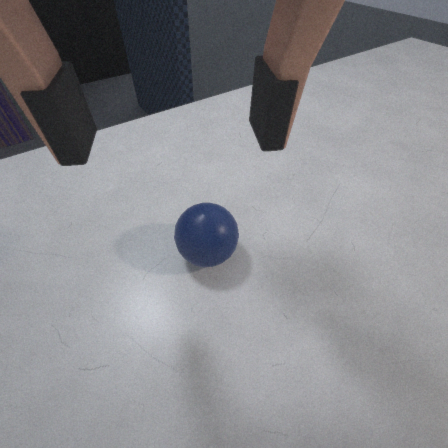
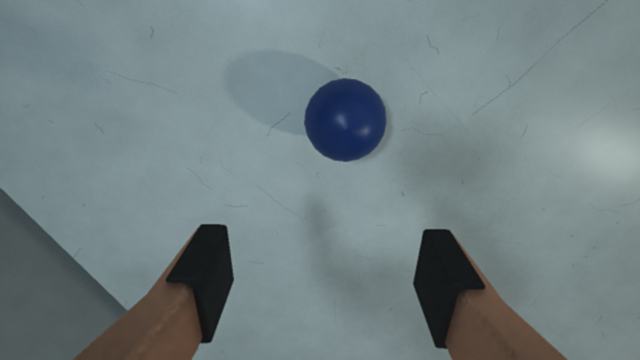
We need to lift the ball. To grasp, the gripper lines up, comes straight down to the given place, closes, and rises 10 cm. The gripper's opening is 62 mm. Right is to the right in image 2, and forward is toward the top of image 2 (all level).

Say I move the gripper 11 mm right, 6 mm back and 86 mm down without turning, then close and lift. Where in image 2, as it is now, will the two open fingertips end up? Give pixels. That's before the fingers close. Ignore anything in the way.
(289, 168) and (394, 170)

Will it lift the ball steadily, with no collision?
No

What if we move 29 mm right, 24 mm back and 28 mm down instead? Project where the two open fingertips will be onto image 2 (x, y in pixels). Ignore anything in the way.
(318, 257) and (457, 260)

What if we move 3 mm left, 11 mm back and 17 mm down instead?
(239, 249) and (395, 253)

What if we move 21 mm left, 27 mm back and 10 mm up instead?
(171, 335) and (352, 339)

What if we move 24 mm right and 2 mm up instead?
(303, 257) and (492, 262)

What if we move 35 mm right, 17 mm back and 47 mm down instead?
(331, 221) and (457, 223)

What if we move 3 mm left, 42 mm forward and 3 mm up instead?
(199, 134) and (432, 139)

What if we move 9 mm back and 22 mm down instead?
(248, 237) and (399, 240)

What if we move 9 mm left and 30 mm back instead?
(217, 318) and (382, 321)
